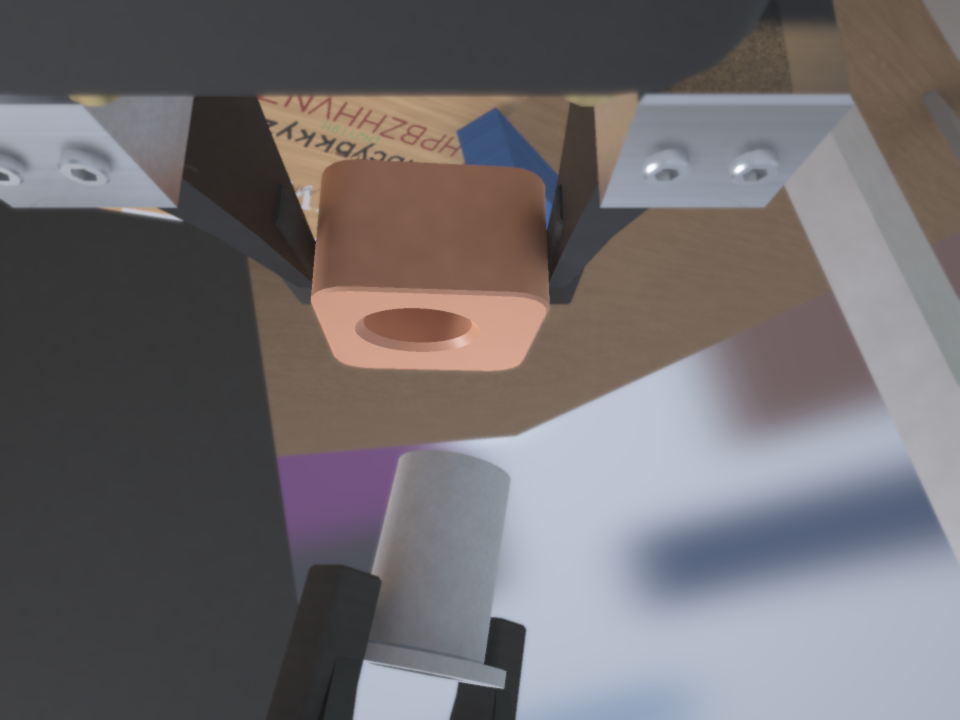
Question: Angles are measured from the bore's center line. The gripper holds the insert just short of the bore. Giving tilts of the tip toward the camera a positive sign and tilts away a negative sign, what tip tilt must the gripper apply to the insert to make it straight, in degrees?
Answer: +10°
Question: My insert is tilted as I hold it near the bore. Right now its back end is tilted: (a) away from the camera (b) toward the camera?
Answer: b
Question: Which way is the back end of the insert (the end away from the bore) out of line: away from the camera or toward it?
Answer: Toward it
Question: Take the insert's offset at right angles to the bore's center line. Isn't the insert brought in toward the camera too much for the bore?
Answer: Yes
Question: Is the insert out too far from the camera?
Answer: No
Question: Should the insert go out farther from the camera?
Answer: Yes
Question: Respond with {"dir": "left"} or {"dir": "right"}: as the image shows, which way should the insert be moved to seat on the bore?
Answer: {"dir": "left"}
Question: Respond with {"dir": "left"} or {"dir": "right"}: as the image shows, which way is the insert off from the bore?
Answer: {"dir": "right"}
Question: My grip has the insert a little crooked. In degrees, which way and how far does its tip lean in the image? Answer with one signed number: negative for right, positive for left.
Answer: -10°
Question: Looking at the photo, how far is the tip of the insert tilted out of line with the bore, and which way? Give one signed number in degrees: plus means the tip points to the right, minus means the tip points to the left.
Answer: 10°
